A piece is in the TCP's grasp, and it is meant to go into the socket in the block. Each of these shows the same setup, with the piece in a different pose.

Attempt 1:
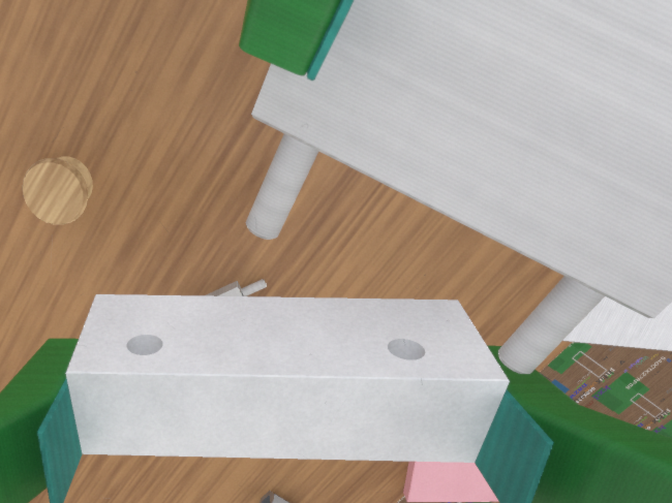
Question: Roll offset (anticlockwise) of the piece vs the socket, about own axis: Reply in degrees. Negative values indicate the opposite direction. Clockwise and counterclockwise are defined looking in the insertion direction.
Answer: -20

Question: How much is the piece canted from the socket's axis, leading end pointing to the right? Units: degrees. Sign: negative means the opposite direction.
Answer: -20

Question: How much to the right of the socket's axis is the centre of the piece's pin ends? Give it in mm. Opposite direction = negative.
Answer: 16
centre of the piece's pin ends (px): (384, 296)
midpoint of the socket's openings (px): (274, 346)
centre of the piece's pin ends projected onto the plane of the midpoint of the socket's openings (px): (372, 348)

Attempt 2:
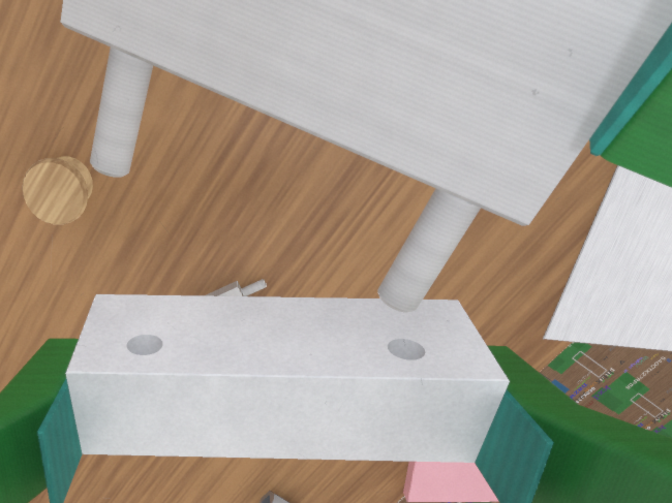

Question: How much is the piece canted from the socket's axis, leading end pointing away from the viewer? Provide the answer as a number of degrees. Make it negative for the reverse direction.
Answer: -2

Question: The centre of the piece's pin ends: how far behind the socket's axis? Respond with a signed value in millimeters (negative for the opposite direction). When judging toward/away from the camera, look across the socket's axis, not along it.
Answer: -5

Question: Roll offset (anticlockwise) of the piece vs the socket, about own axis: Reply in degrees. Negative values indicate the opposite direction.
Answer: -19

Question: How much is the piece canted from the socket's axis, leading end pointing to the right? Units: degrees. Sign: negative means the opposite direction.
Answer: -17

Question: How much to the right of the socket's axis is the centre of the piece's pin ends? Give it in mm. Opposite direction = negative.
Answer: -5
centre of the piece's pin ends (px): (247, 234)
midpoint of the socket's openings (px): (274, 346)
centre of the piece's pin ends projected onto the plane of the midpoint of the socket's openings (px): (241, 361)

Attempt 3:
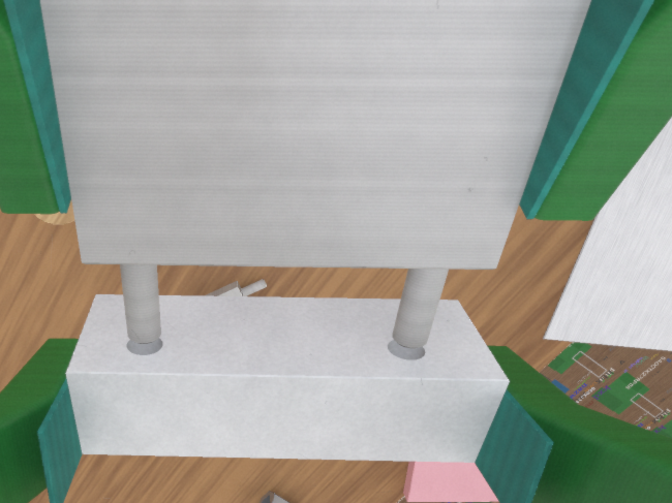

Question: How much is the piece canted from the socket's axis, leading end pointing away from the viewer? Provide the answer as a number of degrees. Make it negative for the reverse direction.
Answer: 0

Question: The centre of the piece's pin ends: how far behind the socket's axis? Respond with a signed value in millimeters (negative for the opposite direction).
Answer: 0

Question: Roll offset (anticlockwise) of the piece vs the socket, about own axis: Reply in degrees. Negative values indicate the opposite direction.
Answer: 0

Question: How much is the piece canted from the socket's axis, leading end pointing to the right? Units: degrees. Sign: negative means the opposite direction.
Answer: 0

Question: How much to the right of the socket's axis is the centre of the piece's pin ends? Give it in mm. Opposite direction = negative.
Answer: 0
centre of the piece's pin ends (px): (276, 338)
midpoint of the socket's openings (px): (274, 346)
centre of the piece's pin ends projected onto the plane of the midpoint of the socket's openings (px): (275, 346)

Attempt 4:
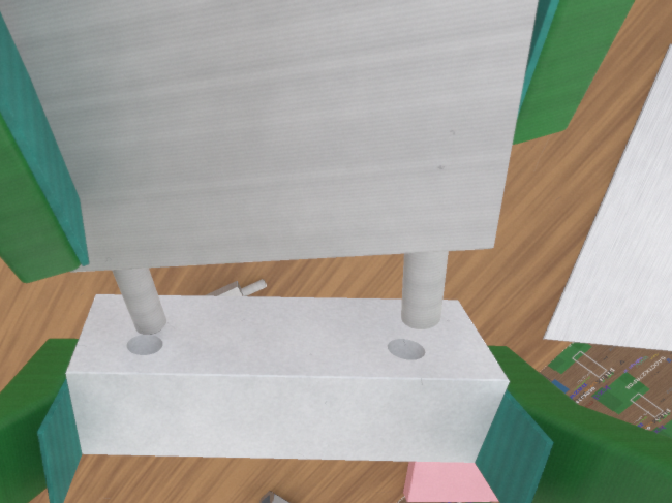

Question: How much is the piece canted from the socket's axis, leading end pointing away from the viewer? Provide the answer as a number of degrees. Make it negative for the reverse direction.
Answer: 9

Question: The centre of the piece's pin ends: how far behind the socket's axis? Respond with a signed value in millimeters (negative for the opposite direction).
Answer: 0

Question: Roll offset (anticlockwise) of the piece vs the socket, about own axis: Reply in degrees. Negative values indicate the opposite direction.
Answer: -11

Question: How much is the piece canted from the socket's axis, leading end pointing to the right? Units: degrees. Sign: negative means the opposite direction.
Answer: 11

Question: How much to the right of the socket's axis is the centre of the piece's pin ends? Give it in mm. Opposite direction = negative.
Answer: 0
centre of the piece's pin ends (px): (276, 323)
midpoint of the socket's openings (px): (274, 346)
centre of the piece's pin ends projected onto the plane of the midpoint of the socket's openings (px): (274, 347)

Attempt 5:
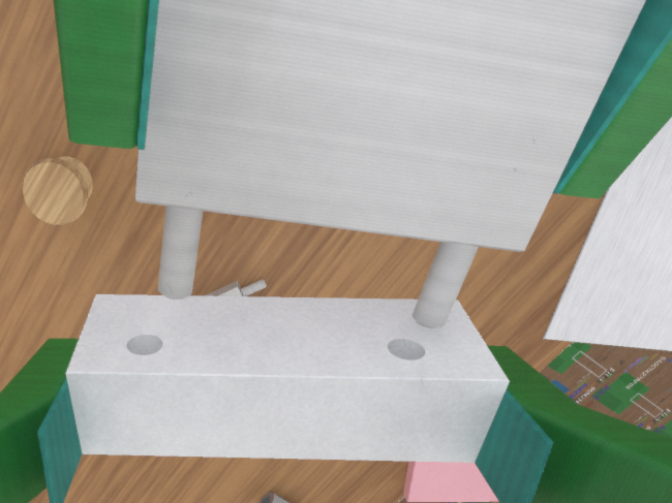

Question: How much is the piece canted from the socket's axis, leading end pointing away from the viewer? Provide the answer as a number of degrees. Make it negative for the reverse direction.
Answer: -5

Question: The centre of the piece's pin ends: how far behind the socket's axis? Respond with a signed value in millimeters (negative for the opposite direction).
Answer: 5

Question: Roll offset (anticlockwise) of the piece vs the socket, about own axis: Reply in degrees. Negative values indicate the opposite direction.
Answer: 3

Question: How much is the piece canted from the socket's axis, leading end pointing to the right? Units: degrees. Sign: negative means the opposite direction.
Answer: -7

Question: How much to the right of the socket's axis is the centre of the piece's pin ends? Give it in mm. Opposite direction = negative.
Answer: 4
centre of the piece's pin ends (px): (304, 308)
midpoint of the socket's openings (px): (274, 346)
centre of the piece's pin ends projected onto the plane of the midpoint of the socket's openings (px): (301, 332)

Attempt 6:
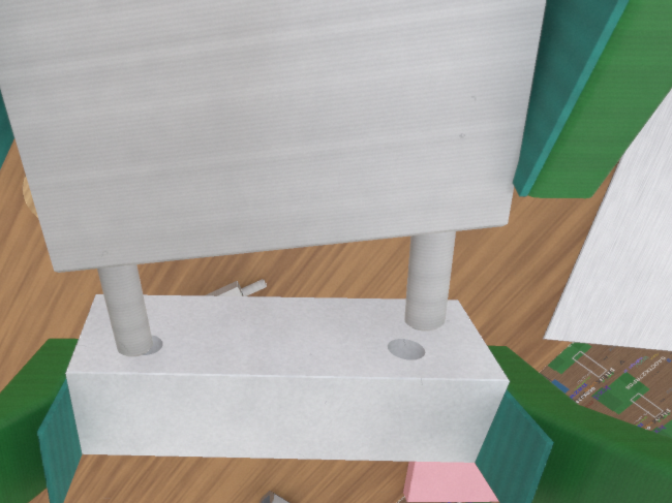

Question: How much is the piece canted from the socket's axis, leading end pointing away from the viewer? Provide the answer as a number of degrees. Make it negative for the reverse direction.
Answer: -4

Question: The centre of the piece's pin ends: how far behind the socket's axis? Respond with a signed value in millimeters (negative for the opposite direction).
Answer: -6

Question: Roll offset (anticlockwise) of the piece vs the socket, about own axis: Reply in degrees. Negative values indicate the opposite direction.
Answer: 0

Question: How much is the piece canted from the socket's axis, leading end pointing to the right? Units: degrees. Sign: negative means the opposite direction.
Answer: 8
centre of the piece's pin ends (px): (276, 337)
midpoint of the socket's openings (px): (274, 346)
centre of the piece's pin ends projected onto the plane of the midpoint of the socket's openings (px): (273, 368)

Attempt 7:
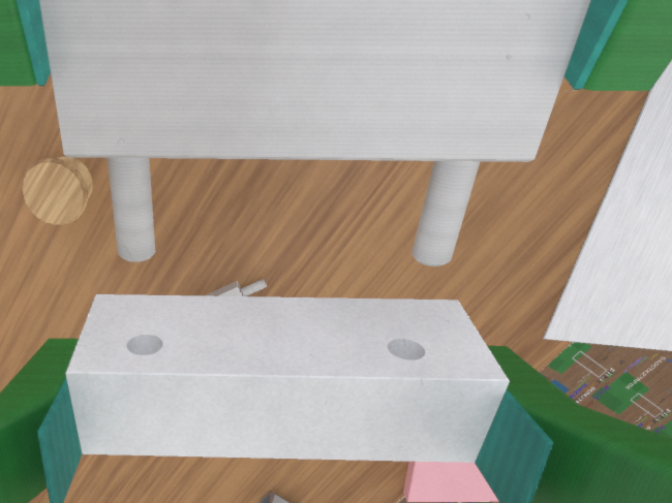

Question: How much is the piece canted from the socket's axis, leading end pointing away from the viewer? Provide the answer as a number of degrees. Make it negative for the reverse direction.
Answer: 0

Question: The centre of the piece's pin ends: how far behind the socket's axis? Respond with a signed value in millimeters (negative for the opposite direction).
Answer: 0

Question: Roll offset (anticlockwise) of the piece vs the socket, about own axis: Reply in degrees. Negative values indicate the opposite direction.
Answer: 0

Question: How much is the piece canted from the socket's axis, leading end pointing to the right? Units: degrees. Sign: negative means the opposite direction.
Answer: 0

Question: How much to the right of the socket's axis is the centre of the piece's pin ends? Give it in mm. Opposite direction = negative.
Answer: 0
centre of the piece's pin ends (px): (282, 257)
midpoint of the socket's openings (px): (274, 346)
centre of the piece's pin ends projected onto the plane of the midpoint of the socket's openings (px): (274, 346)

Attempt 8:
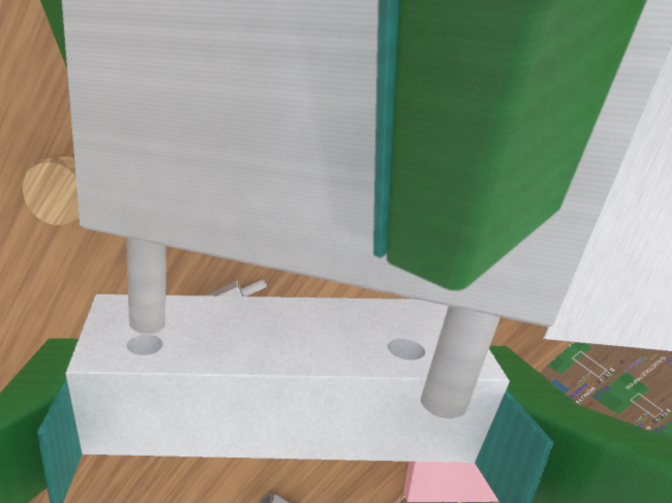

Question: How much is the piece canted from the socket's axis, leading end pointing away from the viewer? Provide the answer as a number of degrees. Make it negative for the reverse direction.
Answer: -6

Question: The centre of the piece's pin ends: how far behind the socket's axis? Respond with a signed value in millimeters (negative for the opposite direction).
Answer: -13

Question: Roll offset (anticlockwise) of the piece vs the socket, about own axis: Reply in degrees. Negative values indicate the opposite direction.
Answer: -24

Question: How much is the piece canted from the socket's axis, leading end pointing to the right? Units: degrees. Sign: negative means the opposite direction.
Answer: -2

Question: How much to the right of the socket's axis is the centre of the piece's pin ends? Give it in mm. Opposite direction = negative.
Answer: 1
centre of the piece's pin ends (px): (280, 364)
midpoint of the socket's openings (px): (274, 346)
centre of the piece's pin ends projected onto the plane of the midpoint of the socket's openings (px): (277, 398)
